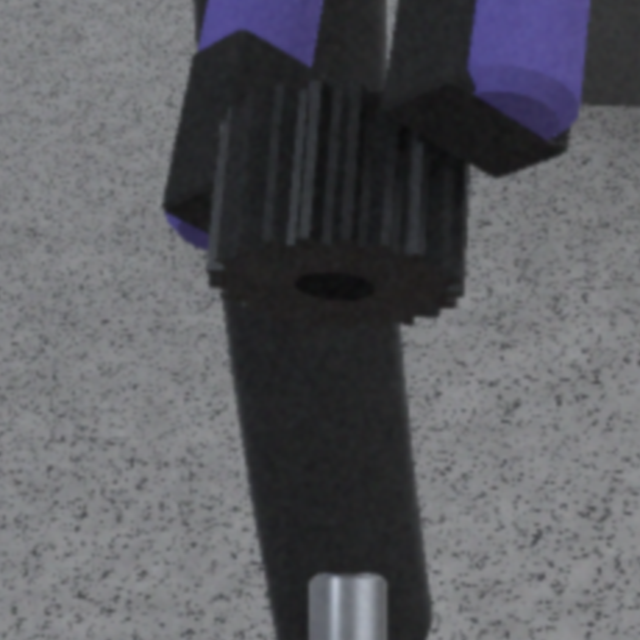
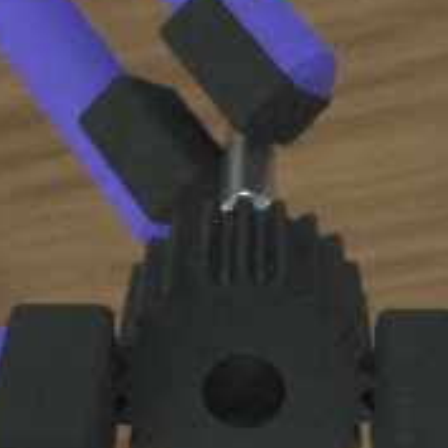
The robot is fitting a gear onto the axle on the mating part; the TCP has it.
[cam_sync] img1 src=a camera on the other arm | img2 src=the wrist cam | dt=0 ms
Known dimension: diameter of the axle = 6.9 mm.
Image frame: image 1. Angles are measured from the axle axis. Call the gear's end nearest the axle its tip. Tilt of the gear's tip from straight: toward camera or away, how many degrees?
Toward, 2.6°
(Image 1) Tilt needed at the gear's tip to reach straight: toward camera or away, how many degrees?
Away, 2.6°
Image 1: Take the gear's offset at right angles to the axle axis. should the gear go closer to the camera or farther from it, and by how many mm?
farther from the camera, 1.4 mm
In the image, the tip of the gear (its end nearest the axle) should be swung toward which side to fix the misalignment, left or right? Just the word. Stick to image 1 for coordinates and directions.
right
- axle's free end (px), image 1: (348, 577)
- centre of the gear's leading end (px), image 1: (334, 286)
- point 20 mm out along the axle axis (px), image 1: (350, 361)
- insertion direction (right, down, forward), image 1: [-0.01, 0.96, -0.28]
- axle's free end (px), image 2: (248, 221)
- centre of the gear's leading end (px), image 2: (246, 305)
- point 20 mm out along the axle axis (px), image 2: (246, 295)
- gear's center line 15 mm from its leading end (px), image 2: (244, 390)
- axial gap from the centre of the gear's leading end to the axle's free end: 26.9 mm
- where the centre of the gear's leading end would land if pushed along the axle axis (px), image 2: (248, 204)
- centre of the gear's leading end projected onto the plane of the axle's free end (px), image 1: (330, 574)
